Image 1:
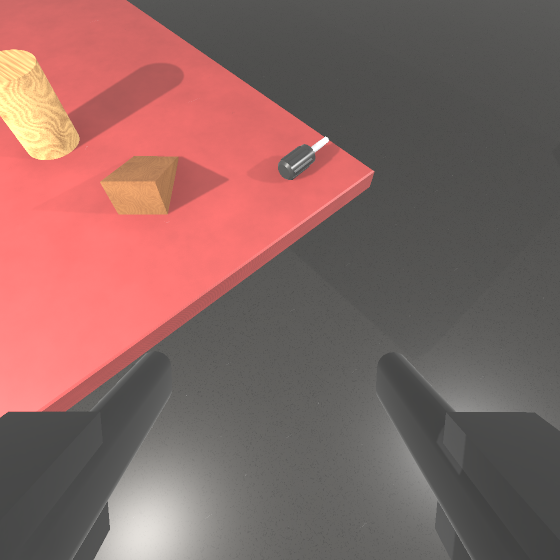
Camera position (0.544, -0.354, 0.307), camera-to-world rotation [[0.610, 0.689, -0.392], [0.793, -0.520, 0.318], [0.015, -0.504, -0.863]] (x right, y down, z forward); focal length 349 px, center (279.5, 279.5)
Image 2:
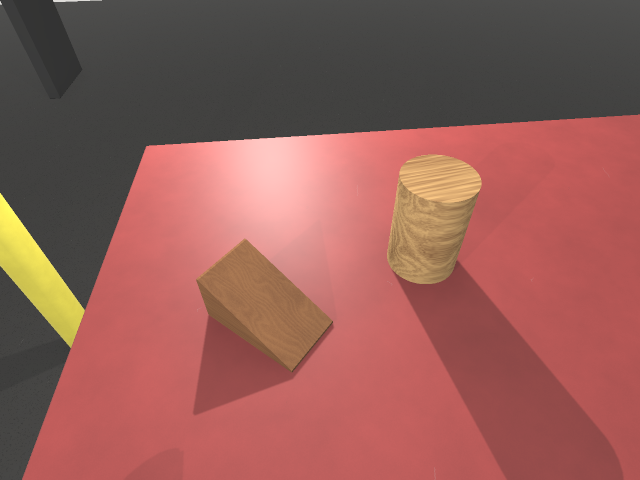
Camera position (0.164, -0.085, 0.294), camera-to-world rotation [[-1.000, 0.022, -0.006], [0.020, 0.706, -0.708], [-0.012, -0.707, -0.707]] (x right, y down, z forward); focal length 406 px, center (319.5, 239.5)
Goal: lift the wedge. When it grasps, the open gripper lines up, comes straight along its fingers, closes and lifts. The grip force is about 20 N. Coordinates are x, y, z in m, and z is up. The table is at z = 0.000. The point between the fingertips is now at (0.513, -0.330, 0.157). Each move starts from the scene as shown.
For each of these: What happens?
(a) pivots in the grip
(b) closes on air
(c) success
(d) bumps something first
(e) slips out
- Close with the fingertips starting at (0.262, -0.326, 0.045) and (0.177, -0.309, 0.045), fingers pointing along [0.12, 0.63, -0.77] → e
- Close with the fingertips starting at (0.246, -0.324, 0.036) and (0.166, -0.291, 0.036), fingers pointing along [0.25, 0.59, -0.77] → e
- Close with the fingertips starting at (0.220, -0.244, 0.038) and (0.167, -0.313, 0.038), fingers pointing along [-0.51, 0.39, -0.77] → b
